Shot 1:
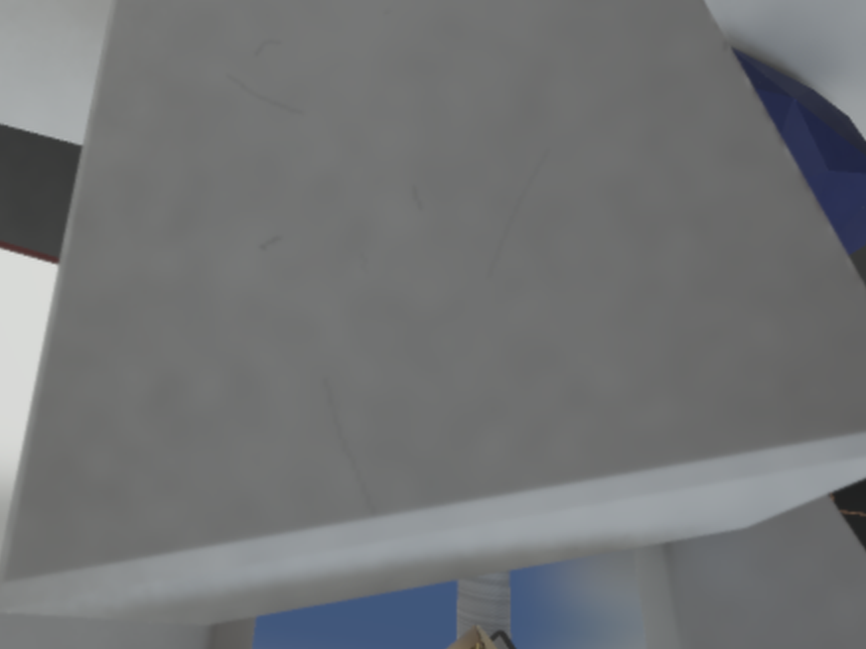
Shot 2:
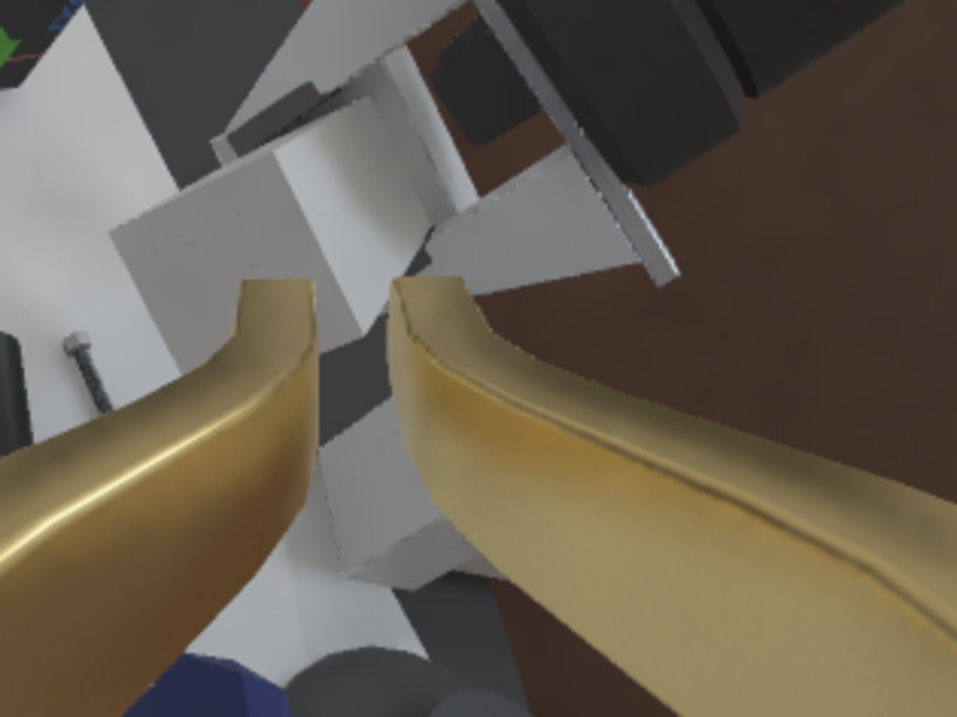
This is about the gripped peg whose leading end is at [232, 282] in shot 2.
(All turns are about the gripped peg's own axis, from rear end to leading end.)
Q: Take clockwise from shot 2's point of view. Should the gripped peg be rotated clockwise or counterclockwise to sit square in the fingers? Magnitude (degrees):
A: 8.6° counterclockwise

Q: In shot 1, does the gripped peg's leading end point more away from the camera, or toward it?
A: Away
